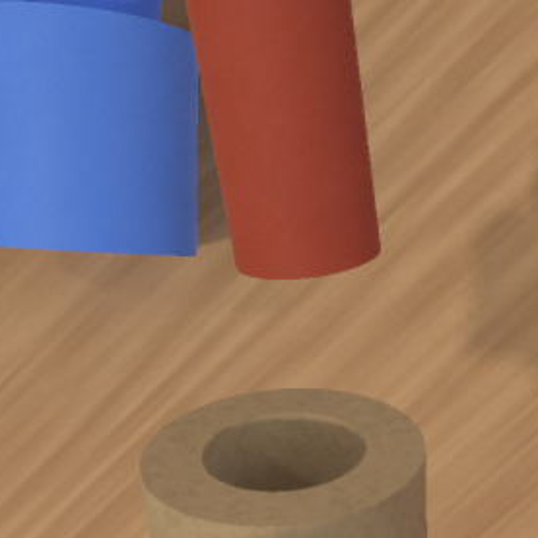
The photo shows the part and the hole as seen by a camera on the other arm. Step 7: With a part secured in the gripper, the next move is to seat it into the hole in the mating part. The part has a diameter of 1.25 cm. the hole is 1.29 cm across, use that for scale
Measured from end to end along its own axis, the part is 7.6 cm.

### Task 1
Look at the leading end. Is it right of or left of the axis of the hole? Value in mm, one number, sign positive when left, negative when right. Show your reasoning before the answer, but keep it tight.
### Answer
Leading end at (308, 256), hole at (284, 449)
Gap along the axis ≈ 11.0 mm
Pushed straight in, it lands at (316, 373)
Its miss has a component of 37.8 px right
Scale that way ≈ 11.9 px/mm
Offset = 37.8 / 11.9 = 3.2 mm
So: -3.2
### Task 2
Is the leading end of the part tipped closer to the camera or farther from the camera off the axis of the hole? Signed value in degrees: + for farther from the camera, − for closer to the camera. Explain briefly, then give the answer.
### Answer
If it were straight, the part would be seen about 71° from end-on
It's seen about 74° from end-on
Its rear end leans 74 - 71 = 3° farther from the camera, so its leading end points closer to the camera
So: -3
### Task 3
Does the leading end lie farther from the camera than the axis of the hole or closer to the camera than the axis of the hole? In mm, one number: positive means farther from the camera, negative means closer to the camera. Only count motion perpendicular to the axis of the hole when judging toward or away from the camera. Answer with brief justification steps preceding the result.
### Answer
Leading end at (308, 256), hole at (284, 449)
Gap along the axis ≈ 11.0 mm
Pushed straight in, it lands at (316, 373)
Its miss has a component of 73.8 px farther from the camera
Scale that way ≈ 5.29 px/mm
Offset = 73.8 / 5.29 = 14.0 mm
So: +14.0
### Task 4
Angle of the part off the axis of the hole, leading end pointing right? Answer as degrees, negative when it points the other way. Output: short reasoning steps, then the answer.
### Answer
Leading end at (308, 256)
10 mm back along its center line: (290, 136)
If it were straight, that would be at (300, 137)
The difference has a component of 10.0 px left
At about 12.46 px/mm, that's 10.0 / 12.46 = 0.8 mm
Its rear end leans asin(0.8 / 10) = 5° that way, so its leading end points right
So: +5
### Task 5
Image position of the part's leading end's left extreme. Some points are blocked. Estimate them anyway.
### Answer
(235, 265)
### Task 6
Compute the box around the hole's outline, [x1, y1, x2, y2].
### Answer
[201, 412, 366, 491]
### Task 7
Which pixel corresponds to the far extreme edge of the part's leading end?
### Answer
(306, 236)
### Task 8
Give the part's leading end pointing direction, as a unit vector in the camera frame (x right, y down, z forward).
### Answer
[0.08, 0.88, 0.47]
